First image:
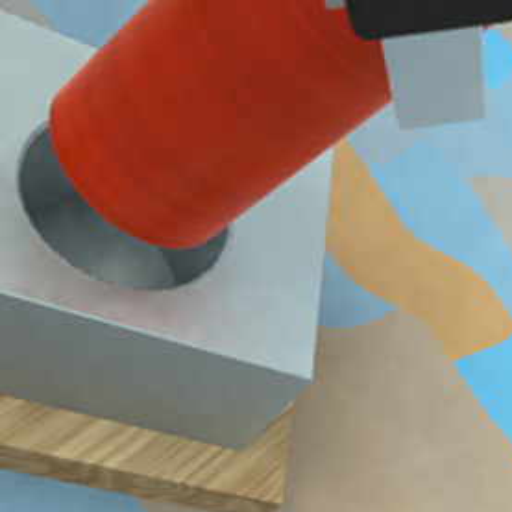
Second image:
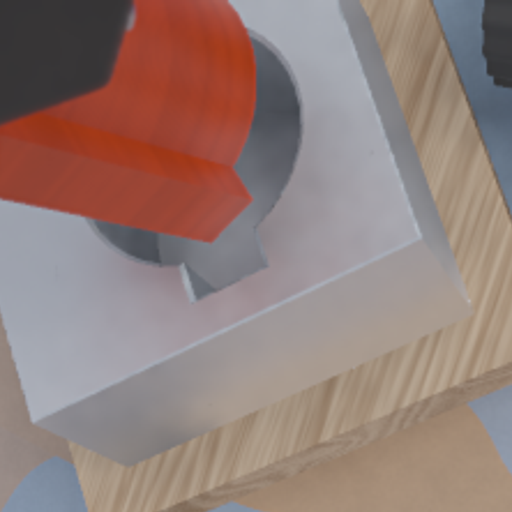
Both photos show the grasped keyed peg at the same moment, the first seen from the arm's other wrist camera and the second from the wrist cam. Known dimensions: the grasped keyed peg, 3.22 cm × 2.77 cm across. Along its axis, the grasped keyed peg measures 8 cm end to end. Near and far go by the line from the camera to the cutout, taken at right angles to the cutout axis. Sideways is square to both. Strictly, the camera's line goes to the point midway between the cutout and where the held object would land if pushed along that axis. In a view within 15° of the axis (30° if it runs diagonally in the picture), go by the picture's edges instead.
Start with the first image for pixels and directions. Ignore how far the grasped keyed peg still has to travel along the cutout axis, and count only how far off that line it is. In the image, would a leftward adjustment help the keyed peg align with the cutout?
No

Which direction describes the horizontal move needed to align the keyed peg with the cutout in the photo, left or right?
Right

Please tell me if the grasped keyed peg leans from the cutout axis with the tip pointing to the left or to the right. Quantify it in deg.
15° left

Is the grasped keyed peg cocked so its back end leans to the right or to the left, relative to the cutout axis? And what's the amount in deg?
15° right

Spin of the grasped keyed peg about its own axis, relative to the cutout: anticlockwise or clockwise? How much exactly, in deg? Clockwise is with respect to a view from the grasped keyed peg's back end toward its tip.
12° anticlockwise

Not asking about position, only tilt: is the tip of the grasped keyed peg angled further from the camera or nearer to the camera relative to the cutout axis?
nearer

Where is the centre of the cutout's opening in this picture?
(130, 197)

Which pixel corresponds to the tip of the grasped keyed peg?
(143, 160)

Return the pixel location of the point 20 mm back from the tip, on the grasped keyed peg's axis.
(228, 87)

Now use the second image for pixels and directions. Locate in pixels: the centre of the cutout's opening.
(183, 144)

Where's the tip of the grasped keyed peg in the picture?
(158, 104)

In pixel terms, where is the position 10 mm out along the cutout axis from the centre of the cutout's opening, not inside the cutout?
(152, 111)

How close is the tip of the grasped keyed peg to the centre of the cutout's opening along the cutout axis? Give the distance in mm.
10.1 mm

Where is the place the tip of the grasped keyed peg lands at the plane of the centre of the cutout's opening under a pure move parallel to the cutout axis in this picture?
(189, 137)

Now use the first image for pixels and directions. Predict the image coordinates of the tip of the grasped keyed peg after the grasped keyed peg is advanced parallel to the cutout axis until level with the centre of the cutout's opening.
(123, 197)
